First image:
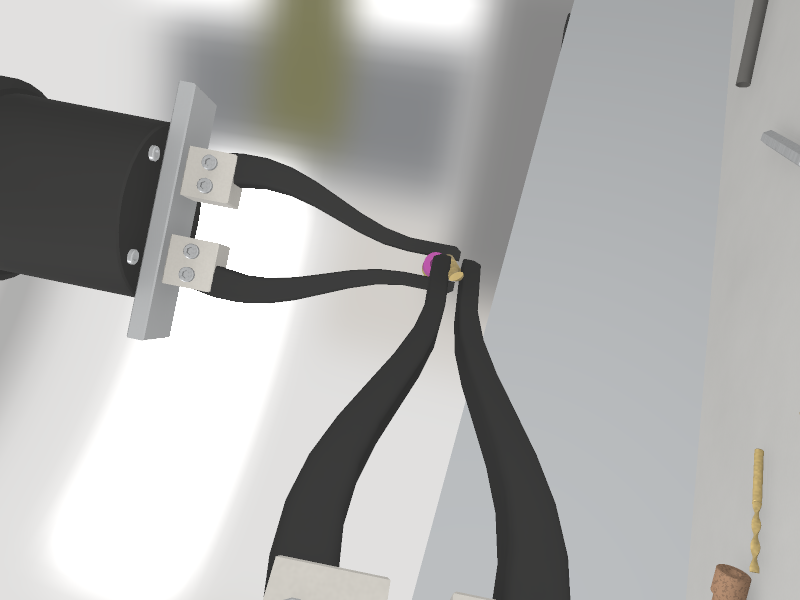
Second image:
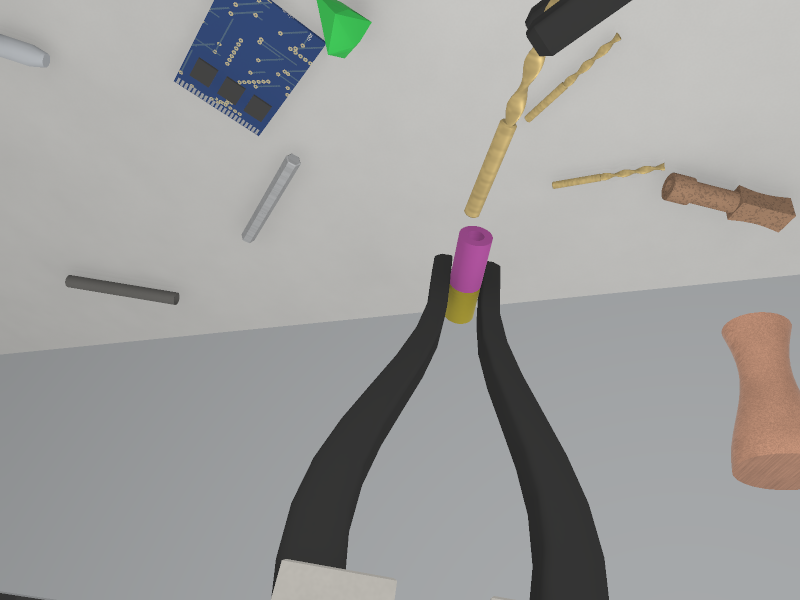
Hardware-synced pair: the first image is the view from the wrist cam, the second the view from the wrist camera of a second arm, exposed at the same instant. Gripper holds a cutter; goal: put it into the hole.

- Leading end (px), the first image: (448, 259)
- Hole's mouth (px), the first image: (435, 264)
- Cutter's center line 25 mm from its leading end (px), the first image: (451, 266)
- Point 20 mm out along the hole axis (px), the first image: (439, 259)
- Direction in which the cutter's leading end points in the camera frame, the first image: [0.05, -0.14, 0.99]
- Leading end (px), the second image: (471, 214)
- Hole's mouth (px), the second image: (476, 235)
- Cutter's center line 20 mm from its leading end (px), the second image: (503, 135)
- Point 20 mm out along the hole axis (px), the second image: (494, 155)
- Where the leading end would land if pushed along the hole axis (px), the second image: (468, 225)
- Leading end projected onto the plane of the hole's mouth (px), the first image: (447, 260)

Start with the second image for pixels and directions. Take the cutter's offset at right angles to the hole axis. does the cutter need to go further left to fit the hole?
no

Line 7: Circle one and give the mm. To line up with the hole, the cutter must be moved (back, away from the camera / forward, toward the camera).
Forward, toward the camera, 3 mm

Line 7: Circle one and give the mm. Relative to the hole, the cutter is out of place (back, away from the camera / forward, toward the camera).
Back, away from the camera, 3 mm

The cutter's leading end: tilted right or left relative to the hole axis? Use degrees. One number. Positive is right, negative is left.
-9

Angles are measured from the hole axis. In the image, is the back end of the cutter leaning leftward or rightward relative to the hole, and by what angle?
Rightward, 9°

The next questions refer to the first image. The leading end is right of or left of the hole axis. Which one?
Right

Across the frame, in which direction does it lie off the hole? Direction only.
right
